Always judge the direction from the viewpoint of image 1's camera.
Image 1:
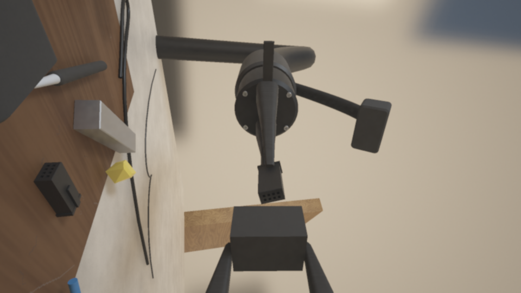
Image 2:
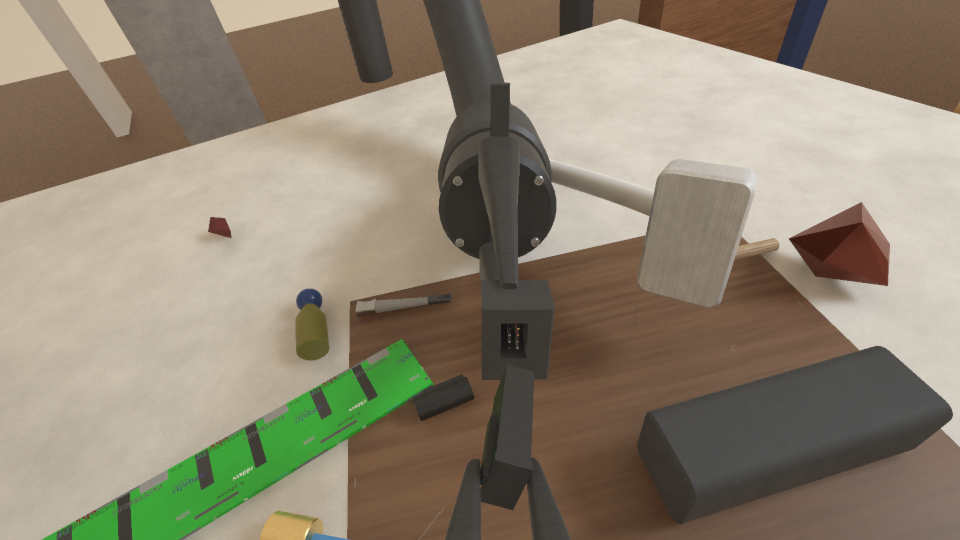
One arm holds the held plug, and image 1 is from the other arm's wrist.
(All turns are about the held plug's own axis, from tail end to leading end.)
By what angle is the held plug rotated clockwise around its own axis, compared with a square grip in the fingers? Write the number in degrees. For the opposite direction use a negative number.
-16
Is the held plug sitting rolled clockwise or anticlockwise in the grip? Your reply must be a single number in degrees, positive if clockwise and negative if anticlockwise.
-16
